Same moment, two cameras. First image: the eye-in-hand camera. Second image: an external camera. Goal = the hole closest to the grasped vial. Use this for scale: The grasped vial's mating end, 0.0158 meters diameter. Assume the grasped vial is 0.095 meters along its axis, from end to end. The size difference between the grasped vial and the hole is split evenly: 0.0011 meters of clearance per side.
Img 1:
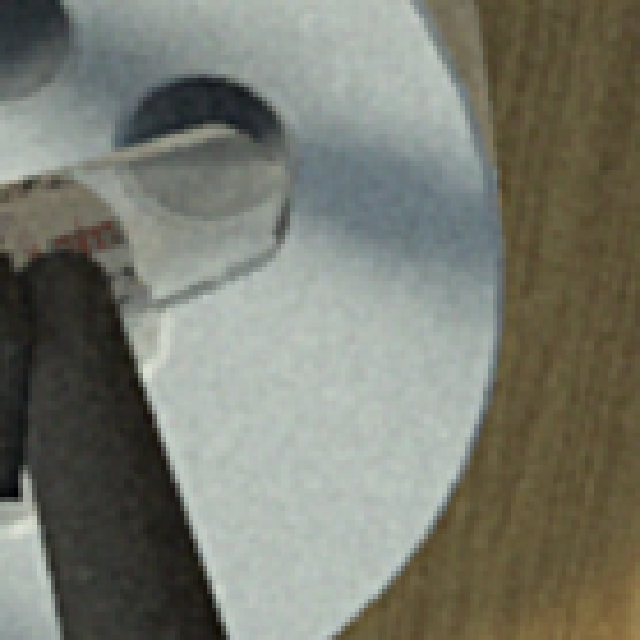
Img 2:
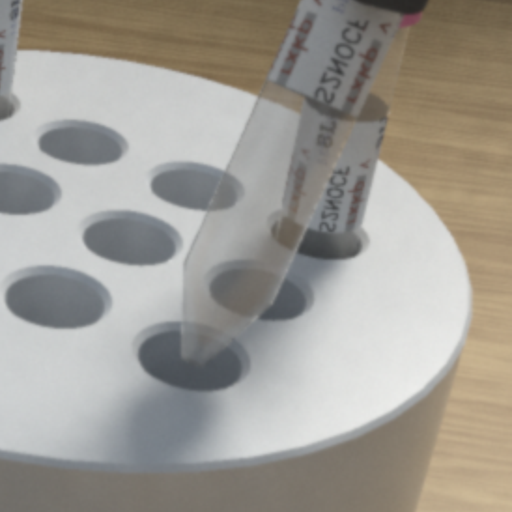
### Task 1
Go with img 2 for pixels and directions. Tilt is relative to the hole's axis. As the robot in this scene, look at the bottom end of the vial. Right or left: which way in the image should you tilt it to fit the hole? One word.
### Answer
right

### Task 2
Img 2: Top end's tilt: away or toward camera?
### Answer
away

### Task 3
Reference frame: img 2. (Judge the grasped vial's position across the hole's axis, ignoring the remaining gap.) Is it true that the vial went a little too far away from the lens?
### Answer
No

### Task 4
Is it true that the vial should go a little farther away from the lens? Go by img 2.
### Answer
Yes
